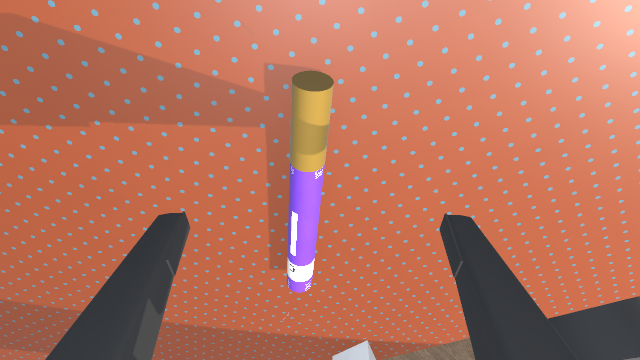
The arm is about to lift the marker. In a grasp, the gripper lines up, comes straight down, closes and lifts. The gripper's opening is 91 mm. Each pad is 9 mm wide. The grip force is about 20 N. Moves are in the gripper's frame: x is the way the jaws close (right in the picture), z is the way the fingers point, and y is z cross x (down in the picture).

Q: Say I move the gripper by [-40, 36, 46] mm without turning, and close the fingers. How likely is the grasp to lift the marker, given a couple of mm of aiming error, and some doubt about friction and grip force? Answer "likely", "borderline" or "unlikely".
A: likely

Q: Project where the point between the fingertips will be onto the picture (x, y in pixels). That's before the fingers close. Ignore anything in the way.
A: [237, 197]

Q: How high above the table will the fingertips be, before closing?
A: 5 mm

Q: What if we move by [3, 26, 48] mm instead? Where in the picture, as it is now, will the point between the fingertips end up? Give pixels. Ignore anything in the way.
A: [321, 182]
